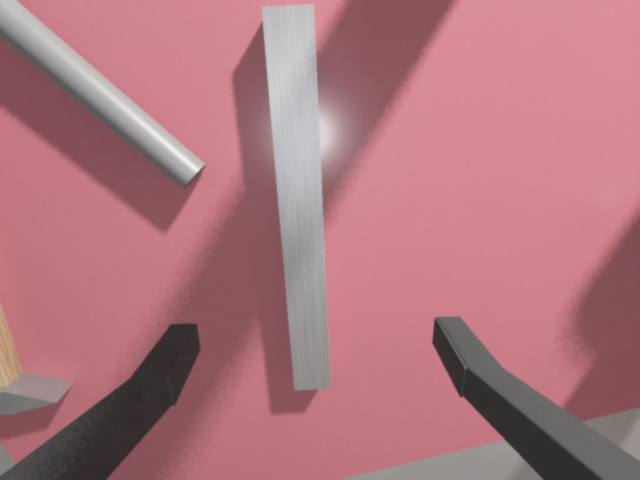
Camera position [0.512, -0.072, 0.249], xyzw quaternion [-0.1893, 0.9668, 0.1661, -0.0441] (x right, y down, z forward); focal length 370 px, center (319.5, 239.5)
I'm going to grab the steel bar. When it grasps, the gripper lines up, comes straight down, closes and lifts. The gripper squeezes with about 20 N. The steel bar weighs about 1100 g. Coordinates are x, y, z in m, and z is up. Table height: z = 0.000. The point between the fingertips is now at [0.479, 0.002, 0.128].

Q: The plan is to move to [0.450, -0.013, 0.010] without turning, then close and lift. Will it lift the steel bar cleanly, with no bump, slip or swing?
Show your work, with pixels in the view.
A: Open fingertips: [297, 231] and [427, 228]
Their height above the table: 0.010 m
Way in: a finger hits the steel bar at [296, 243].
Answer: No

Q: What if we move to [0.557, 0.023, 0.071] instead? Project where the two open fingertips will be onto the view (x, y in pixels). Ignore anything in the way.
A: [70, 256] and [245, 252]

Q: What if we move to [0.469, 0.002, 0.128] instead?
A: [224, 344] and [456, 338]

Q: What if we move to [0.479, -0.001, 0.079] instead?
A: [229, 273] and [405, 268]

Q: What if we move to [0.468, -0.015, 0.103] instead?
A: [251, 279] and [455, 274]
